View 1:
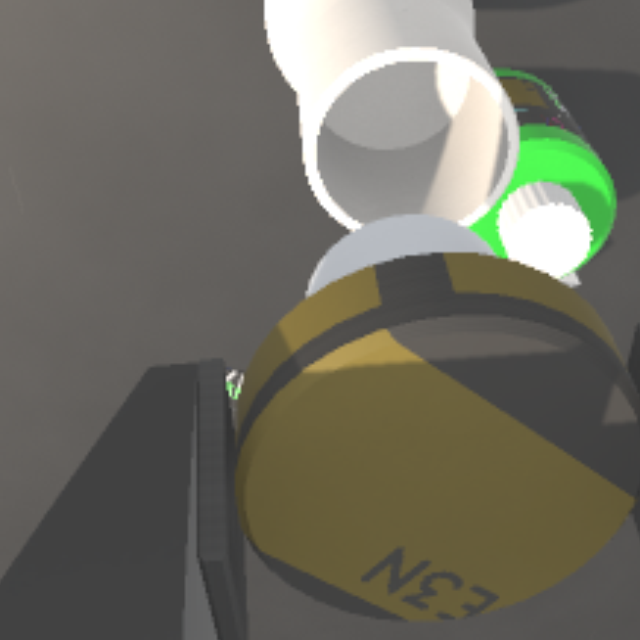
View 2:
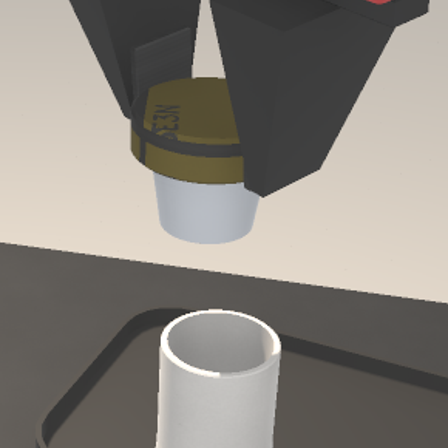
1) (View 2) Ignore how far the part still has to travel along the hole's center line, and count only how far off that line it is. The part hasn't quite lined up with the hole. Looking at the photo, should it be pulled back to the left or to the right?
It should be pulled back to the right.
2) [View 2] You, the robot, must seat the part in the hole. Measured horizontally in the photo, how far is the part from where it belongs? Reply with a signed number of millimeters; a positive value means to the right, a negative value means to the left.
-5.6 mm
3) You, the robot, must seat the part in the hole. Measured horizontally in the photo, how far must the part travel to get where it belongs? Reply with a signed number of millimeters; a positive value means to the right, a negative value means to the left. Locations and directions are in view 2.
+5.6 mm
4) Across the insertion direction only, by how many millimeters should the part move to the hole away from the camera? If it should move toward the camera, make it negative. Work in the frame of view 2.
-2.3 mm
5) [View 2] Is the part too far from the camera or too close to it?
Too far from the camera, by 2.3 mm.
